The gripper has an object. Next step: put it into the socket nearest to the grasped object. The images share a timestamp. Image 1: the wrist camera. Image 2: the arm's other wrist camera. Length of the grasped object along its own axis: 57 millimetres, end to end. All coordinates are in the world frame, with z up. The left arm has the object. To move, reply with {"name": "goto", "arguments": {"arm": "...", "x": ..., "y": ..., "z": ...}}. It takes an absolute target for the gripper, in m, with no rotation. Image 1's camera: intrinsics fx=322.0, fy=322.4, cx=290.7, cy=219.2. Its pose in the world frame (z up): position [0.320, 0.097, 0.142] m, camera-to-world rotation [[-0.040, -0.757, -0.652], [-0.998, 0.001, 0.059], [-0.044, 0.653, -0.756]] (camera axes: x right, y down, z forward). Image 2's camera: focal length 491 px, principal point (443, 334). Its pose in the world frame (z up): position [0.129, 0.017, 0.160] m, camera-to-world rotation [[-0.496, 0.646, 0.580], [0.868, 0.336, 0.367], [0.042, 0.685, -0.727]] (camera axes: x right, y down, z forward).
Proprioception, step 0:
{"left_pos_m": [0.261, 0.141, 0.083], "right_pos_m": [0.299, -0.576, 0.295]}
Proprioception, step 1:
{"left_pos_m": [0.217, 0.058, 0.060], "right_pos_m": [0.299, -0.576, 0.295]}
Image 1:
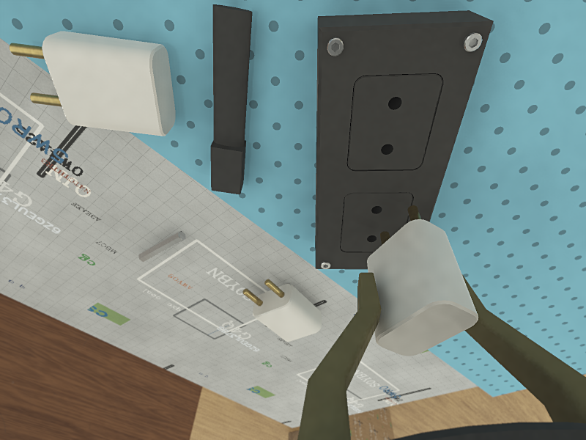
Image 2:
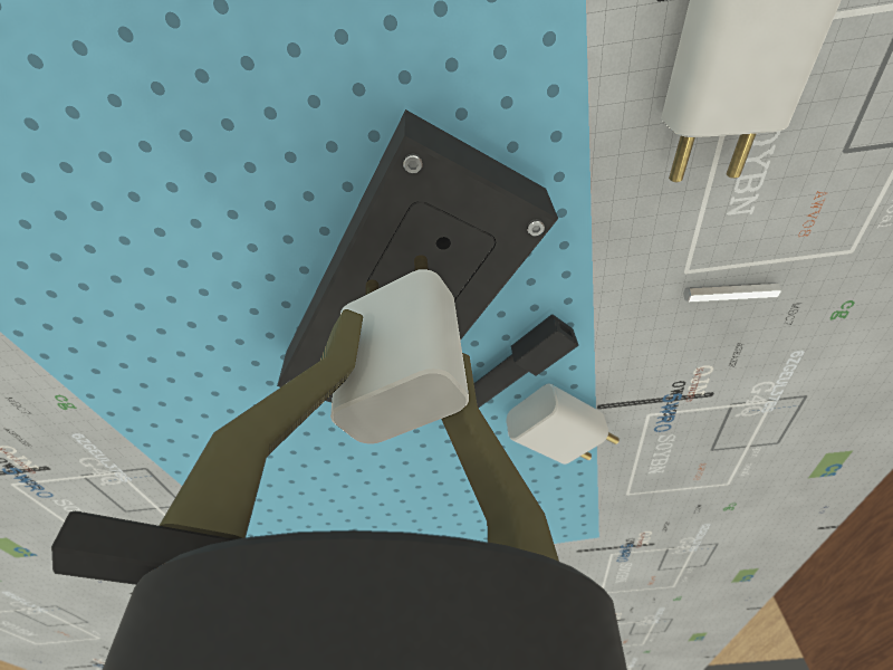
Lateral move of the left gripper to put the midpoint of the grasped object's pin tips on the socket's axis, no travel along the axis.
{"name": "goto", "arguments": {"arm": "left", "x": 0.211, "y": 0.068, "z": 0.060}}

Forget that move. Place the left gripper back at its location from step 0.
{"name": "goto", "arguments": {"arm": "left", "x": 0.261, "y": 0.141, "z": 0.083}}
